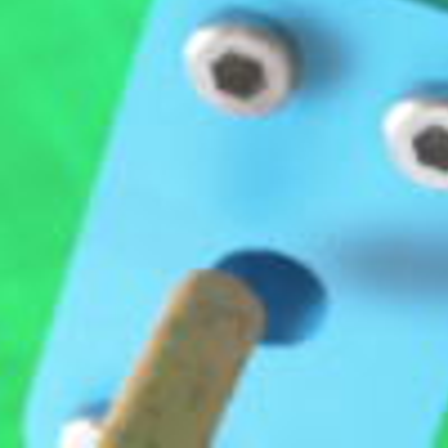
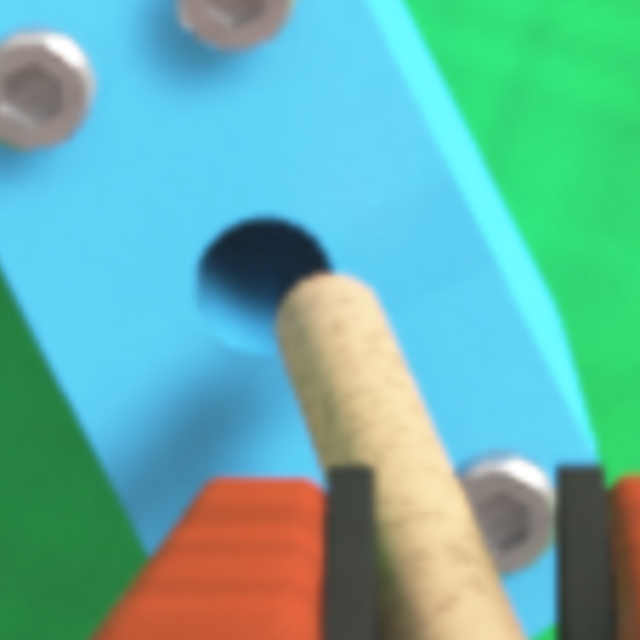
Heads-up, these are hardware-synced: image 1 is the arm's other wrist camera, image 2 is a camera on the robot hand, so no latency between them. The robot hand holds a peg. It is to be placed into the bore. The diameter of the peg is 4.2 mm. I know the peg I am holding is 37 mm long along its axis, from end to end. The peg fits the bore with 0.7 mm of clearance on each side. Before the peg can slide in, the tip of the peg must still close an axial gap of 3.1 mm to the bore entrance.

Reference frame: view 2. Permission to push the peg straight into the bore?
No. Swing the peg's tail end 6.4° left, pivoting on its tip. Shift the peg 2.4 mm left and 0.7 mm closer to the camera. Then slide it straight in.
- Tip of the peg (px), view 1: (217, 307)
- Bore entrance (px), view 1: (267, 298)
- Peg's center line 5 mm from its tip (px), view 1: (180, 385)
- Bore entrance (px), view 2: (264, 284)
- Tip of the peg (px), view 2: (328, 325)
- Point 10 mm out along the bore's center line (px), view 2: (267, 380)
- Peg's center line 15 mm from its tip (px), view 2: (390, 483)
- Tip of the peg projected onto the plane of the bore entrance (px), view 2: (326, 297)
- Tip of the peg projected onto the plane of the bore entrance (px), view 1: (233, 257)

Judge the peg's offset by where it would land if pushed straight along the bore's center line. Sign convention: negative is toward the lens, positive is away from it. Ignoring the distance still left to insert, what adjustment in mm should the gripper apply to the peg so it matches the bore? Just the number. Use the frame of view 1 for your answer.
1.6
